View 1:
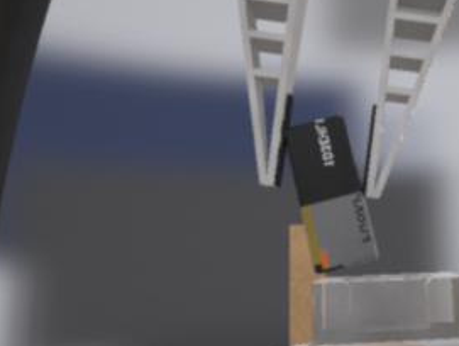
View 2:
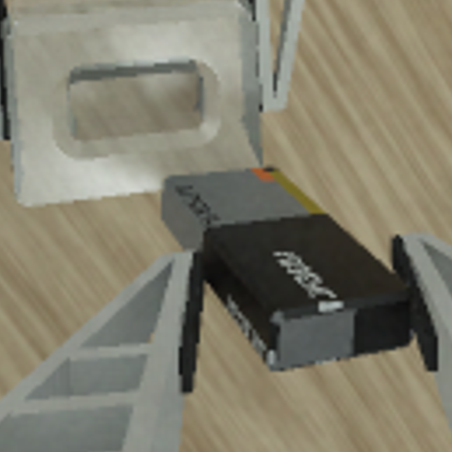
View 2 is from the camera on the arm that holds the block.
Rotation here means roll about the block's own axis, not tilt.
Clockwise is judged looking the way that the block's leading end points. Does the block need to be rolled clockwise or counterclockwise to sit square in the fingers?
Counterclockwise
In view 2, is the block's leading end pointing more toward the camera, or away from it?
Away
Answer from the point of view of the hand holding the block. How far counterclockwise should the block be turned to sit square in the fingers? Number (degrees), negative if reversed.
+7.1
